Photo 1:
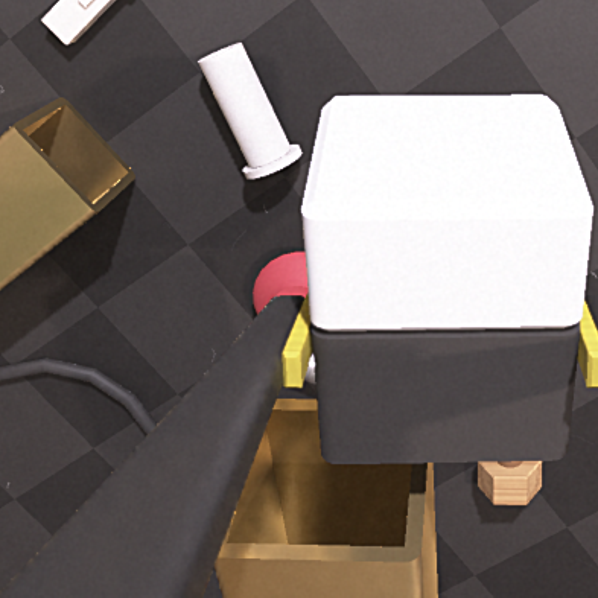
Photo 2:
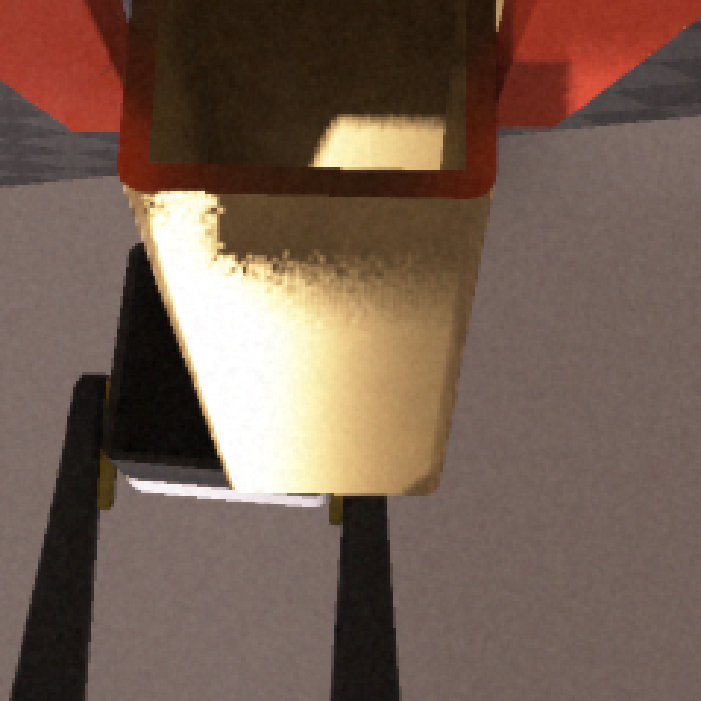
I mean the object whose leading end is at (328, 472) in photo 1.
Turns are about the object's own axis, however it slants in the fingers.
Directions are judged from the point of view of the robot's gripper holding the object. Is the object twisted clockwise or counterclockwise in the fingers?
clockwise
